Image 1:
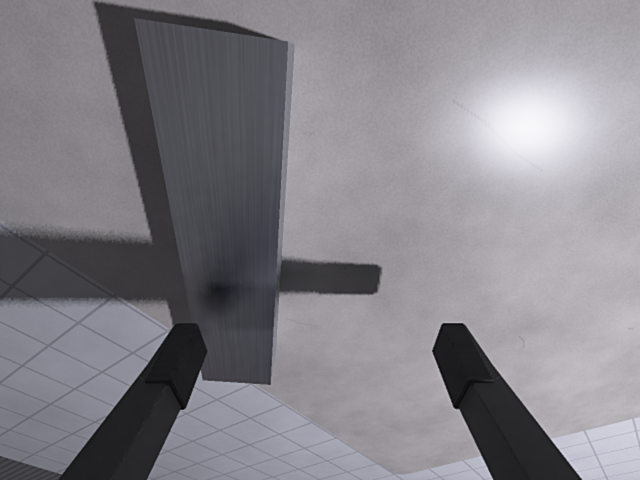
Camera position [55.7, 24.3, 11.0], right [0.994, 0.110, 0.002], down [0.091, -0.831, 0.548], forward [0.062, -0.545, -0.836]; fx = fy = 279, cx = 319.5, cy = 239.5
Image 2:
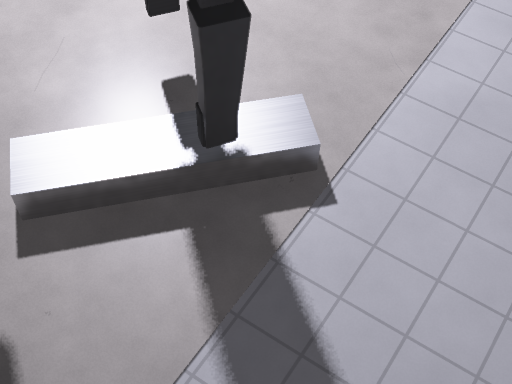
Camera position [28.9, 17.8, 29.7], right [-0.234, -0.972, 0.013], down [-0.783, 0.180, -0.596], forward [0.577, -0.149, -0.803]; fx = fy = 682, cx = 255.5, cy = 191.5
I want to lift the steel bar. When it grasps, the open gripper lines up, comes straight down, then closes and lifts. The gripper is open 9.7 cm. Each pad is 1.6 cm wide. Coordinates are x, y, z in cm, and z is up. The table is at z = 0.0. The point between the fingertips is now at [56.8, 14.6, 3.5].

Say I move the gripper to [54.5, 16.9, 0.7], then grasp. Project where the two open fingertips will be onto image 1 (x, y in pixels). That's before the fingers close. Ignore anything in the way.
[167, 249] and [382, 248]

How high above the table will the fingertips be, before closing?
0.7 cm

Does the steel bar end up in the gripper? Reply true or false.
true
